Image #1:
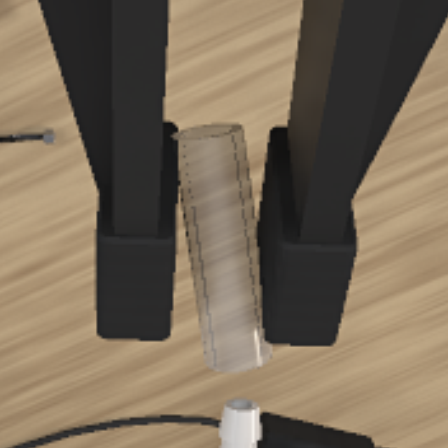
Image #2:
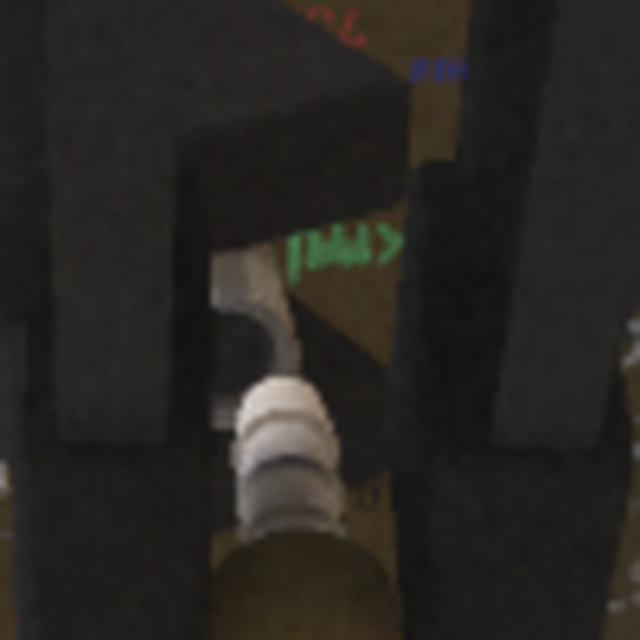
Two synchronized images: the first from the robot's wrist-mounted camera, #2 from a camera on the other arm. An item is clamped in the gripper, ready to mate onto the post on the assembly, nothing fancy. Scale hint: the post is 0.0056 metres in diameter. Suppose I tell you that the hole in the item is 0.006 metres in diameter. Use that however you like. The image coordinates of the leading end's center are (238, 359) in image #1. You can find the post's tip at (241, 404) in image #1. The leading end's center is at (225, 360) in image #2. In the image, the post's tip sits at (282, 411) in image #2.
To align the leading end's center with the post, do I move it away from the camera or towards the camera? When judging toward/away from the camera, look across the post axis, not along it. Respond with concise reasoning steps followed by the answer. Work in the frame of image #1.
Image #1: leading end at (238, 359), post at (241, 404)
Image #2: leading end at (225, 360), post at (282, 411)
Let g be the gap along the axis, d the offset away from image #1's camera, and s the offset to the right in image #1
s ≈ -0.8 mm
In image #1 it looks 5.5 mm out along the axis: 0.93 g + 0.37 d = 5.5
In image #2 it looks -3.0 mm across the axis (right is positive): 1.0 d + 0.02 s = -3.0
Solving: g = 7.1 mm, d = -3.0 mm
Answer: Away

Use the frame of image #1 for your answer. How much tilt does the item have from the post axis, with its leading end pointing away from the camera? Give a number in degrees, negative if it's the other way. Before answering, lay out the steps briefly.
If it were straight, the item would be seen about 70° from end-on
It's seen about 68° from end-on
Its tail end leans 70 - 68 = 2° towards the camera, so its leading end points away from the camera
Answer: +2

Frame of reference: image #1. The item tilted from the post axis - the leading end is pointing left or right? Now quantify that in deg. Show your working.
Leading end at (238, 359)
20 mm back along its center line: (217, 204)
If it were straight, that would be at (248, 201)
The difference has a component of 30.6 px left
At about 8.41 px/mm, that's 30.6 / 8.41 = 3.6 mm
Its tail end leans asin(3.6 / 20) = 10° that way, so its leading end points right
Answer: 10° right
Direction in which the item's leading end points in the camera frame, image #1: [0.15, 0.93, 0.33]
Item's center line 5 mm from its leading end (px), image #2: (219, 331)
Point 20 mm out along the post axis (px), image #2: (267, 238)
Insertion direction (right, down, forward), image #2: [0.00, 0.57, -0.82]
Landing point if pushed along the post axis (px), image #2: (228, 427)
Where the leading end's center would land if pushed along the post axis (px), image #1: (235, 412)
